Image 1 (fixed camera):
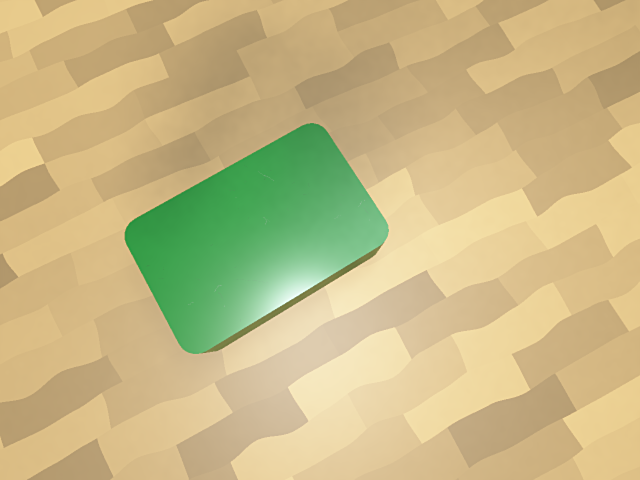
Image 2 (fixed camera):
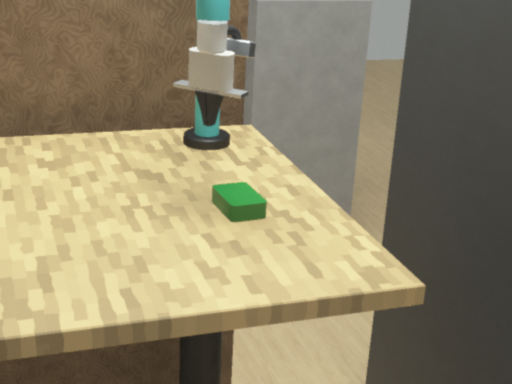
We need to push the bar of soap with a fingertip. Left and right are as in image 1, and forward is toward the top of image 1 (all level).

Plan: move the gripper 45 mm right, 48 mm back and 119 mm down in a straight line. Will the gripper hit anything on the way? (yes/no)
yes
